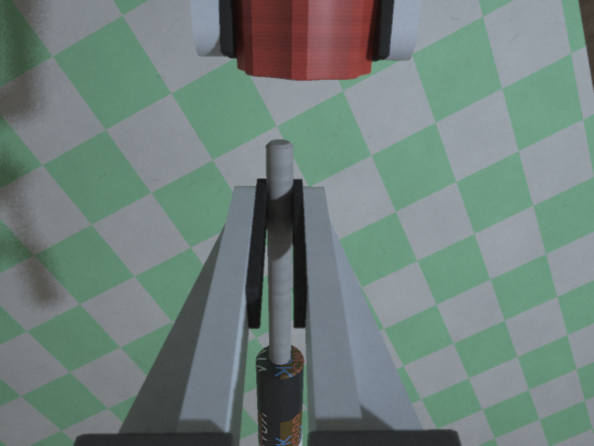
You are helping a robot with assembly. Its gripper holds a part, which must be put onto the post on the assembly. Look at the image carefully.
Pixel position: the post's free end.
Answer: (279, 142)

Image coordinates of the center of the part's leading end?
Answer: (303, 71)

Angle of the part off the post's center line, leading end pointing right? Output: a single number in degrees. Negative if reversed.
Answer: 0

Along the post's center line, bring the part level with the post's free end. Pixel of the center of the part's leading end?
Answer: (302, 142)

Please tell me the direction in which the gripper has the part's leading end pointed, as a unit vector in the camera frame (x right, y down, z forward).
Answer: [-0.02, 0.89, 0.45]

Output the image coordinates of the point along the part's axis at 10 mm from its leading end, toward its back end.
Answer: (305, 15)

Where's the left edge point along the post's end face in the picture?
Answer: (269, 141)

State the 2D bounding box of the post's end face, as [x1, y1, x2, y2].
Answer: [269, 139, 289, 145]
